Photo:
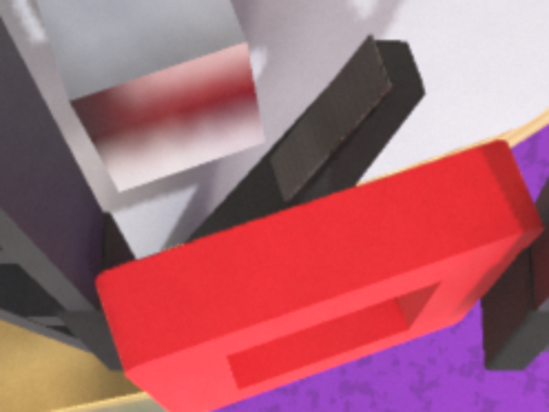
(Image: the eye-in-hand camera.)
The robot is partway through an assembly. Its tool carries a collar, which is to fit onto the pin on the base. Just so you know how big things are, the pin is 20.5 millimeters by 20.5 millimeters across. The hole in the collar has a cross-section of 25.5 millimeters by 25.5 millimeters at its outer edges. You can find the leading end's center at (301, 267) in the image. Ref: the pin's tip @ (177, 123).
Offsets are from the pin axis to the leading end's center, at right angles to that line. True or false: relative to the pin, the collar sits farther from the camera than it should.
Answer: True

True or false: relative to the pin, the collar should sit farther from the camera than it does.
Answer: False

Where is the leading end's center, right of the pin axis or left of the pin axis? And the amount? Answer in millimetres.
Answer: 8.2 mm right

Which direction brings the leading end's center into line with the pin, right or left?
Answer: left

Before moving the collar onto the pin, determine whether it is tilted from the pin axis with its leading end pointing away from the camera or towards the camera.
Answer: towards

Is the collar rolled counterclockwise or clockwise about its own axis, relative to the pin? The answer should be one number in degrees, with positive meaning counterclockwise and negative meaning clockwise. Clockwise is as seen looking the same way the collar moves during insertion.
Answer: -2

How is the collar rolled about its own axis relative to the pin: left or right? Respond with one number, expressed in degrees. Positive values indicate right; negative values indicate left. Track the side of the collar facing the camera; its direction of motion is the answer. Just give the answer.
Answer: 2

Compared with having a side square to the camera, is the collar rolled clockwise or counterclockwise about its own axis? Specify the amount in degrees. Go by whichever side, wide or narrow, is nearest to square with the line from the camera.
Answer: 7 degrees clockwise

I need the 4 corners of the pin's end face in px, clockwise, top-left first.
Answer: (68, 101), (246, 42), (265, 142), (119, 191)

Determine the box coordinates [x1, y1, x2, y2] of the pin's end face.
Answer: [68, 42, 265, 191]

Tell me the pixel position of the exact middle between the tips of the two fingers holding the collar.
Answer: (316, 327)

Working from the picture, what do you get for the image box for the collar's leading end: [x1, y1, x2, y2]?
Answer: [88, 133, 512, 358]

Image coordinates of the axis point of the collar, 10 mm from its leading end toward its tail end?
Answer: (328, 340)

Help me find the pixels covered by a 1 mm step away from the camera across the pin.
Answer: 4.9

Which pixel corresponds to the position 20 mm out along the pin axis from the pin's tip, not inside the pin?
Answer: (228, 266)

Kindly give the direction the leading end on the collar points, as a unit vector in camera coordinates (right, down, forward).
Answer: [-0.34, -0.93, 0.15]

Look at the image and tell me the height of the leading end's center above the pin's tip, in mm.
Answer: 19.1

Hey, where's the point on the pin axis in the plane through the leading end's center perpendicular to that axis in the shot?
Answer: (226, 259)

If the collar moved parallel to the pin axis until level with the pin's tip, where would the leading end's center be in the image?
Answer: (253, 143)
